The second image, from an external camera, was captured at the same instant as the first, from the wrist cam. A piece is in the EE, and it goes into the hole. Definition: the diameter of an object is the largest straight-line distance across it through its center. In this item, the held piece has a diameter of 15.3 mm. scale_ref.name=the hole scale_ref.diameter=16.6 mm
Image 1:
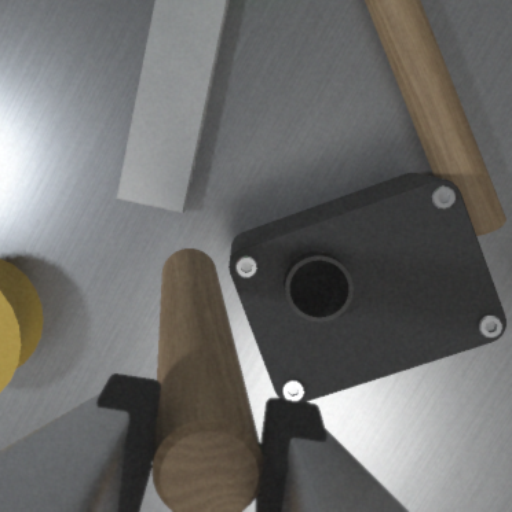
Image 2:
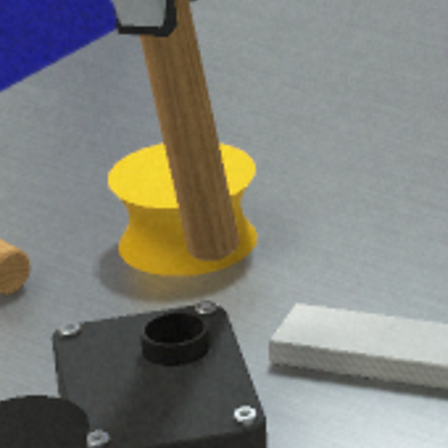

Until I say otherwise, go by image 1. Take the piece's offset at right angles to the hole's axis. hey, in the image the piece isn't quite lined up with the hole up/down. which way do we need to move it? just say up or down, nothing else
down
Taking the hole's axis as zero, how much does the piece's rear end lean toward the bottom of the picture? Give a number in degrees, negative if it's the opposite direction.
5
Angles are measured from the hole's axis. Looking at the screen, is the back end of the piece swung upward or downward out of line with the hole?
downward
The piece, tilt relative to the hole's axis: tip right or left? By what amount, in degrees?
Left, 7 degrees
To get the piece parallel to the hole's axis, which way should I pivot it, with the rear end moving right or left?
Left
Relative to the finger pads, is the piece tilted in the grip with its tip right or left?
Left
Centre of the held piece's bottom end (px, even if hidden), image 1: (189, 273)
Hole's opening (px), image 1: (319, 289)
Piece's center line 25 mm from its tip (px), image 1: (192, 305)
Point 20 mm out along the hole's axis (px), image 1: (328, 308)
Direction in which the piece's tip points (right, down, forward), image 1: [-0.03, -0.15, 0.99]
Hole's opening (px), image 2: (174, 328)
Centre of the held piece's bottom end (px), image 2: (214, 247)
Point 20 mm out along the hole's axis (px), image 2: (167, 265)
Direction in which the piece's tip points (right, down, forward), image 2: [0.18, 0.82, 0.54]
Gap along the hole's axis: 5.8 mm
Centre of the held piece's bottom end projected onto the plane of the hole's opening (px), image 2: (215, 264)
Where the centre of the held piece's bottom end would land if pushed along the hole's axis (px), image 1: (191, 269)
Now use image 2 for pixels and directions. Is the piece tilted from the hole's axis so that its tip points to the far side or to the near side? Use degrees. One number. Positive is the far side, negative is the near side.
6
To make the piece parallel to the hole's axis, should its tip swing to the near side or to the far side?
Near side
